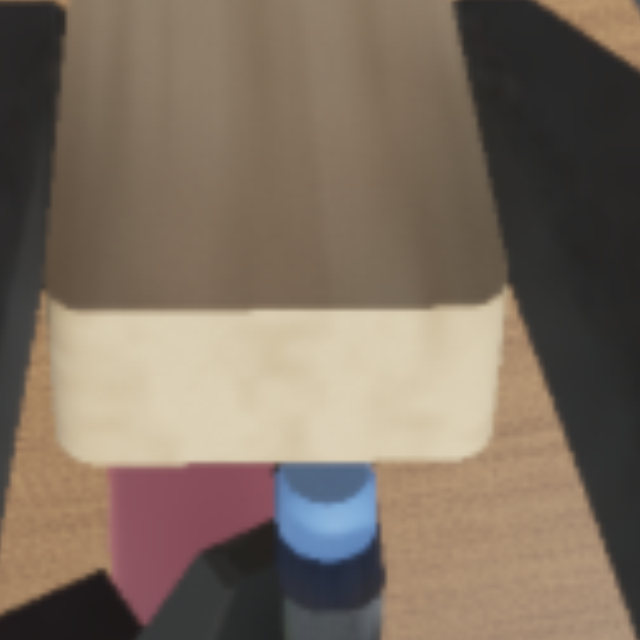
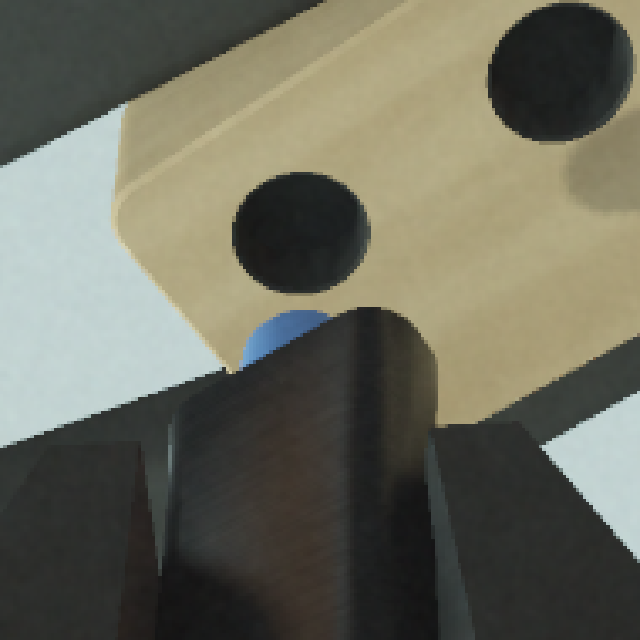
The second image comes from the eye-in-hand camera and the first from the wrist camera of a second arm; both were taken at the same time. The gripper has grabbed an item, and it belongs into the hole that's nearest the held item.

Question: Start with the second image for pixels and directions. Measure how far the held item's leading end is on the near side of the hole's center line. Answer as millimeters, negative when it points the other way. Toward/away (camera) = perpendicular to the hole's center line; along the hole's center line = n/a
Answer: -1.8
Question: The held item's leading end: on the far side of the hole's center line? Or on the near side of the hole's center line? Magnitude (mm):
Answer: far side, 1.8 mm
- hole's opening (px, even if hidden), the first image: [347, 348]
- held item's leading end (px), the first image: [326, 470]
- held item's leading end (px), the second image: [304, 353]
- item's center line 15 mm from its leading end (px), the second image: [298, 491]
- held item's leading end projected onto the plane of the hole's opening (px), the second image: [297, 257]
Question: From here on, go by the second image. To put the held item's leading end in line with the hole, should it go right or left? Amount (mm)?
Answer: right, 0.4 mm
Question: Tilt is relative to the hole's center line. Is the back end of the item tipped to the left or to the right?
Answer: left
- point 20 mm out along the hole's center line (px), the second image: [313, 390]
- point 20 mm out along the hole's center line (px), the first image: [339, 514]
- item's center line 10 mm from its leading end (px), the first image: [327, 554]
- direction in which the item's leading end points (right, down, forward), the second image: [0.02, -0.64, 0.77]
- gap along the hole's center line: 12.9 mm
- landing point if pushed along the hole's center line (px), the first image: [330, 360]
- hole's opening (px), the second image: [301, 235]
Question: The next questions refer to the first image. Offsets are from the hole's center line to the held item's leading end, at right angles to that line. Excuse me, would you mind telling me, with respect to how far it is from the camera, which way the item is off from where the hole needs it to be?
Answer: Too near the camera
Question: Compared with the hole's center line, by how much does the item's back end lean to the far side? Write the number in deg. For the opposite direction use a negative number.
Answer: -2.8
